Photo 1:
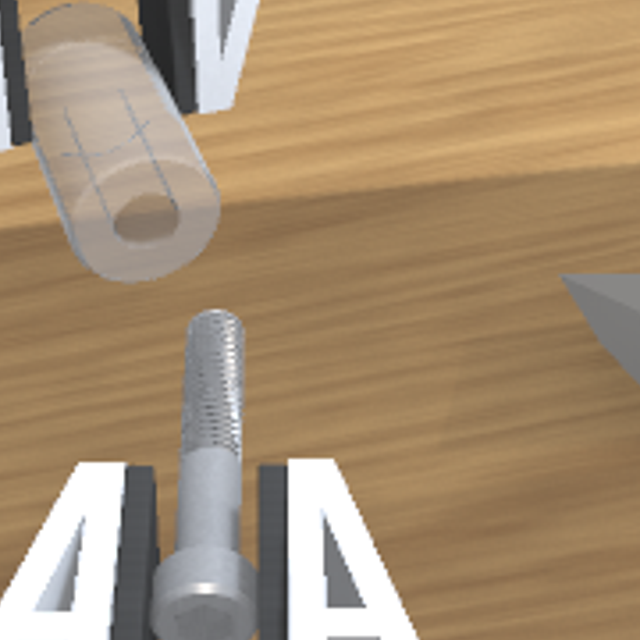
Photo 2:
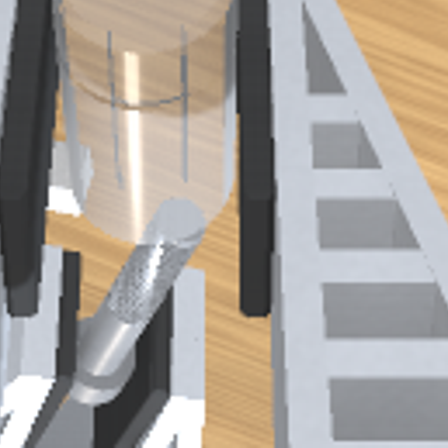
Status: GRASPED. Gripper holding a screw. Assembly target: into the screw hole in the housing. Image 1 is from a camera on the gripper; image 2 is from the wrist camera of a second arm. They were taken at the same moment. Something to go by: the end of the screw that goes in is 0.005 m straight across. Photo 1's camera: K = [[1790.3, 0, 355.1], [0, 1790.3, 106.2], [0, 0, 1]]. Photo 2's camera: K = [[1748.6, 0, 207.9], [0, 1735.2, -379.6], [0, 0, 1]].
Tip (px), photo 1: [215, 330]
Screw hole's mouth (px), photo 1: [147, 221]
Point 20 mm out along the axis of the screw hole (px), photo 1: [210, 363]
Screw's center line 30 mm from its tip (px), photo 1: [205, 605]
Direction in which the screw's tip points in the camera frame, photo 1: [-0.04, -0.55, 0.83]
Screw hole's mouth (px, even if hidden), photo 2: [152, 170]
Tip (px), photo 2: [181, 220]
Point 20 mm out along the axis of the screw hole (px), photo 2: [156, 283]
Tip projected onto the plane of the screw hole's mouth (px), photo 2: [180, 143]
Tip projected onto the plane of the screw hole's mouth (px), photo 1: [173, 239]
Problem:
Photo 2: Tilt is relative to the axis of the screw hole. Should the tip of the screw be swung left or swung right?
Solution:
It should be swung left.
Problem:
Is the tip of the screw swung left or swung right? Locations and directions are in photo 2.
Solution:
It's swung right.
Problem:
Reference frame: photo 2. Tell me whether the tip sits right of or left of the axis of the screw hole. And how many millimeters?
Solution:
Right, 2.5 mm
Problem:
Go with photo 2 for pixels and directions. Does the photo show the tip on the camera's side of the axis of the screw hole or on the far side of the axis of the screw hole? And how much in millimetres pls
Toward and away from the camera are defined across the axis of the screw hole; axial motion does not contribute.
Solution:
Far side, 2.6 mm
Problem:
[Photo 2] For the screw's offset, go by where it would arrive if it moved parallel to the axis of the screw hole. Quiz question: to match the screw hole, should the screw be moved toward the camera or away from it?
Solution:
Toward it
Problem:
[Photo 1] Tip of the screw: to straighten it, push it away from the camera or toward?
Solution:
Toward
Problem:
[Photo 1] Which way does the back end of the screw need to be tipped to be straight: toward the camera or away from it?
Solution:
The back end needs to be tipped away from the camera.
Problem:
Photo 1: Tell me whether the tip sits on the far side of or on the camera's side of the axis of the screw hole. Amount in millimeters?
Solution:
Far side, 3.2 mm
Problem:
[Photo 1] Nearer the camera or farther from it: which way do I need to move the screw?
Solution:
Nearer the camera.
